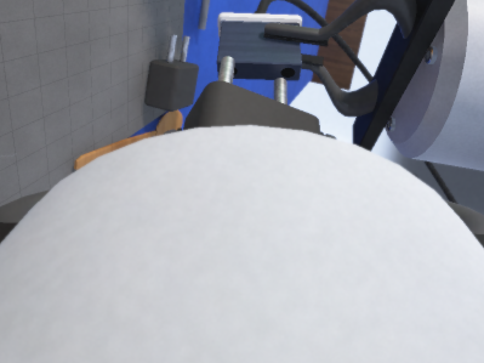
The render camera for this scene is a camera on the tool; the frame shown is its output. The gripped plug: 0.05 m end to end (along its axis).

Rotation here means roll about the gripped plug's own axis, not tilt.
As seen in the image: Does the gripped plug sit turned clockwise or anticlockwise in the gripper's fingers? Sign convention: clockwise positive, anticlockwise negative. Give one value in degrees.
26

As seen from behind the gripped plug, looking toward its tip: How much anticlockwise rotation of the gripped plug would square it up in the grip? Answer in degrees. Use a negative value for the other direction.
26

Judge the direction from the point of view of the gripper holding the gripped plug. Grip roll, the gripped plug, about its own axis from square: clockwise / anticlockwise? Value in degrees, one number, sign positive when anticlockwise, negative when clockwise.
-26

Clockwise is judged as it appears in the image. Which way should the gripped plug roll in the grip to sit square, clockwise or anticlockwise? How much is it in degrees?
26° anticlockwise
